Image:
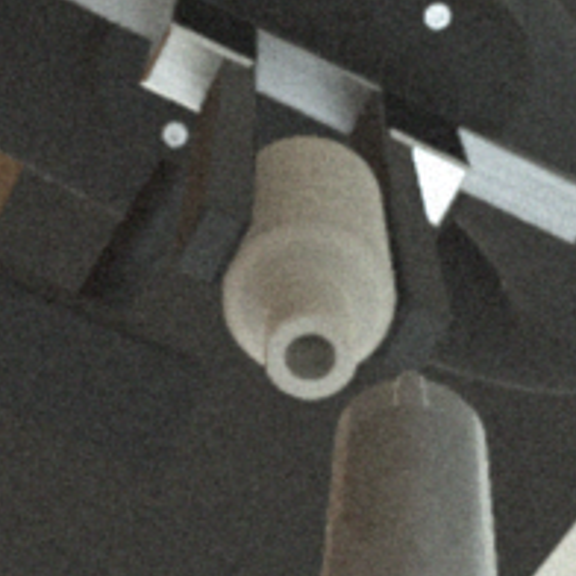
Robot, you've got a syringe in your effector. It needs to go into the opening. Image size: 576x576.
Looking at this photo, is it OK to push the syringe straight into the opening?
Not yet. Tilt the syringe's rear end 4° right, pivoting on its leading end. Shift the syringe 11.5 mm left. Then guide it straight in.
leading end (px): (410, 384)
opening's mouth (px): (310, 357)
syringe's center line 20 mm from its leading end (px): (409, 474)
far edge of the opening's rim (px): (312, 381)
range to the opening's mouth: 20.0 cm
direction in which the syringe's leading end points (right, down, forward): [0.12, -0.28, 0.95]
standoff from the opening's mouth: 9.6 mm
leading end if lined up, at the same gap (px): (311, 395)
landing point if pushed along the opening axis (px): (404, 346)
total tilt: 4°
